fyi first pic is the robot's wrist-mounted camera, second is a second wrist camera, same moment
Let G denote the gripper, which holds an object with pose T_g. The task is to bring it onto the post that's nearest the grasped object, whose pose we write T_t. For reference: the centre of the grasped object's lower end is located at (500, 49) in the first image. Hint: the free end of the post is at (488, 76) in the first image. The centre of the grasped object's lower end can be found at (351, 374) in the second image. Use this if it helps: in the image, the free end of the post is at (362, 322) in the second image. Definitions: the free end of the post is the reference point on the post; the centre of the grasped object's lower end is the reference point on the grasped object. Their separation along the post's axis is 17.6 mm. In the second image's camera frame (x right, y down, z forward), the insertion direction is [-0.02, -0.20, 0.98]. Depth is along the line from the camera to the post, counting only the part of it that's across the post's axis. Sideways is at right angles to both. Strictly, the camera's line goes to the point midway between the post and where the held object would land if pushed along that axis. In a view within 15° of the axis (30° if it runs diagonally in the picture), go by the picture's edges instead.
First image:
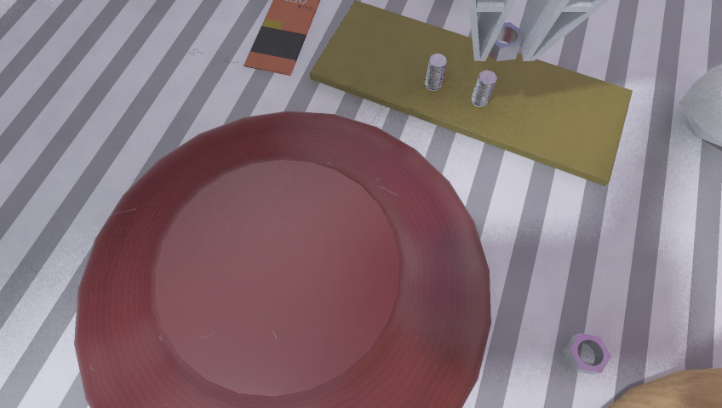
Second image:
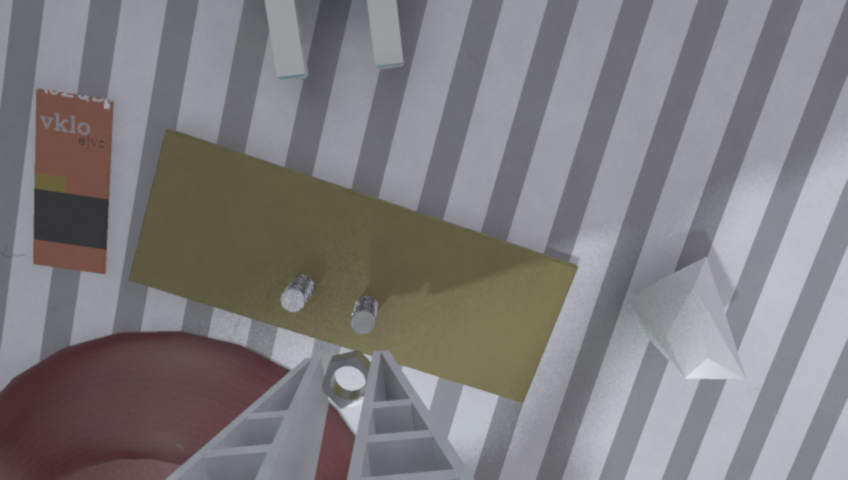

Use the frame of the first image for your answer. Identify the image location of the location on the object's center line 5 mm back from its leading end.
(505, 35)

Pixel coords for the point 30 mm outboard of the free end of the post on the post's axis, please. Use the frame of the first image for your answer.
(515, 2)

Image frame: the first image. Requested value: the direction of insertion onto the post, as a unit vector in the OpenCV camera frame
[0.00, 0.42, 0.91]

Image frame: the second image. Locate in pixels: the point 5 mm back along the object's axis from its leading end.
(348, 383)

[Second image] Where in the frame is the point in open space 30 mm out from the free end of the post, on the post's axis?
(347, 378)

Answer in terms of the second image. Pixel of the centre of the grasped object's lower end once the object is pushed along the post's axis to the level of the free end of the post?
(359, 342)

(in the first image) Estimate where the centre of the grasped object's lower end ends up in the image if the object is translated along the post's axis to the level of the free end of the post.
(485, 88)

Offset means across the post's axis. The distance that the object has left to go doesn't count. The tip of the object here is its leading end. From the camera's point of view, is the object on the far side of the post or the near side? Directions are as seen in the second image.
The far side

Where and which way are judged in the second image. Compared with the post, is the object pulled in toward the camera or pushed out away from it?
Pushed out
